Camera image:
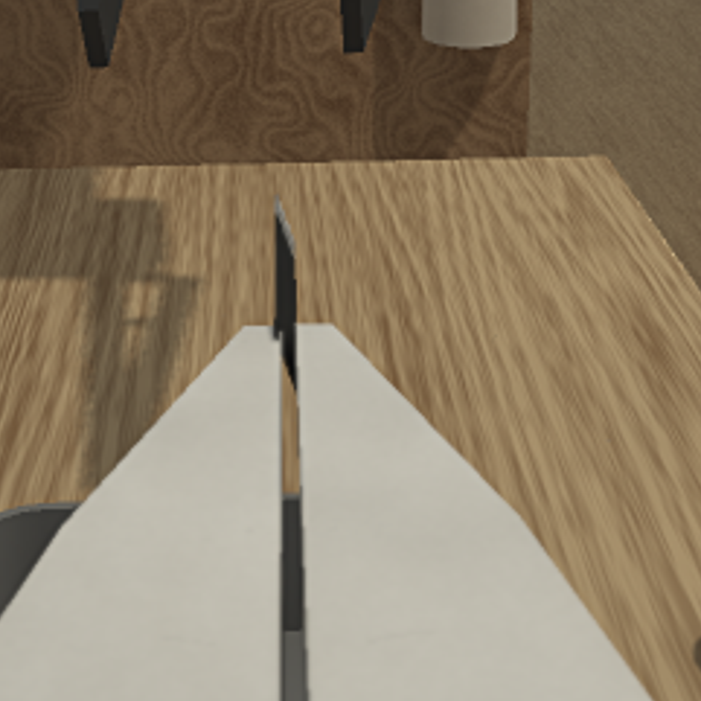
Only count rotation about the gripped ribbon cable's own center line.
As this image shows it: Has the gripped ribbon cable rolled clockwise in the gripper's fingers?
No
